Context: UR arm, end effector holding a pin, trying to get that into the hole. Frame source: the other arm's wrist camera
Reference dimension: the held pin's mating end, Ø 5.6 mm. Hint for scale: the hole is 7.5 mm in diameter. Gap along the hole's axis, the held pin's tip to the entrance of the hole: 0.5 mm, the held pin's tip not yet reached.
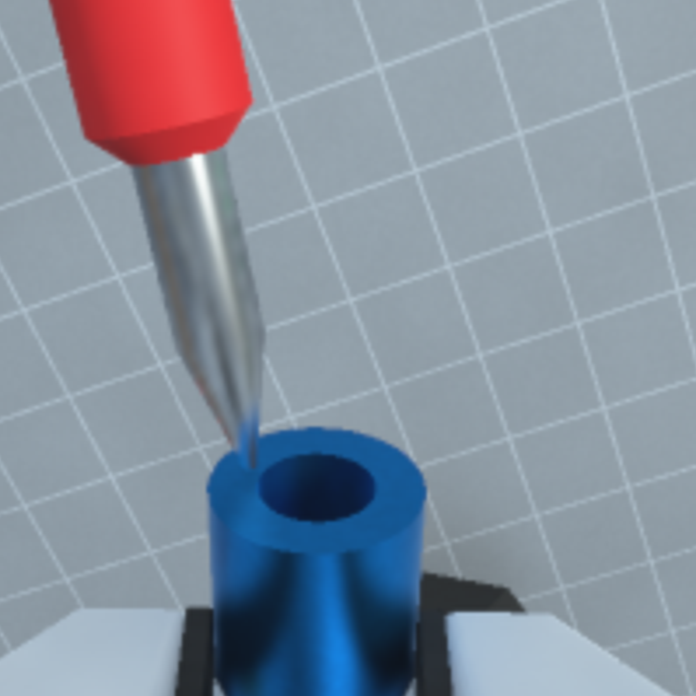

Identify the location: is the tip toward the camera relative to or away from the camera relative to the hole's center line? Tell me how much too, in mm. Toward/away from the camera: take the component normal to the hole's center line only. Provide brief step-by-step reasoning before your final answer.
Tip at [250, 467], hole at [316, 486]
Gap along the axis ≈ 0.5 mm
Pushed straight in, it lands at [250, 474]
Its miss has a component of 12.7 px away from the camera
Scale that way ≈ 9.09 px/mm
Offset = 12.7 / 9.09 = 1.4 mm
So: away, 1.4 mm

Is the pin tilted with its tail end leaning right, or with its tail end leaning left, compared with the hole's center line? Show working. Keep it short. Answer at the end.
Tip at [250, 467]
20 mm back along its center line: [176, 149]
If it were straight, that would be at [244, 166]
The difference has a component of 72.0 px left
At about 17.77 px/mm, that's 72.0 / 17.77 = 4.1 mm
Its tail end leans asin(4.1 / 20) = 12° that way, so its tip points right
So: left

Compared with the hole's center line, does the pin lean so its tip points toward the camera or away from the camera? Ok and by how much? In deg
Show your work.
If it were straight, the pin would be seen about 56° from end-on
It's seen about 71° from end-on
Its tail end leans 71 - 56 = 15° away from the camera, so its tip points toward the camera
So: toward, 15°

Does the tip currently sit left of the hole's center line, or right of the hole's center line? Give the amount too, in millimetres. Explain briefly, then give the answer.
Tip at [250, 467], hole at [316, 486]
Gap along the axis ≈ 0.5 mm
Pushed straight in, it lands at [250, 474]
Its miss has a component of 66.2 px left
Scale that way ≈ 15.89 px/mm
Offset = 66.2 / 15.89 = 4.2 mm
So: left, 4.2 mm

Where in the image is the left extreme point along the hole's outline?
[257, 486]

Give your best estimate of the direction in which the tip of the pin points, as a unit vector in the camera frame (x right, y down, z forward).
[0.19, 0.91, 0.37]

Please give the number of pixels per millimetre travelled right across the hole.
16.0

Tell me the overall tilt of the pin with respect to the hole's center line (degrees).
18°
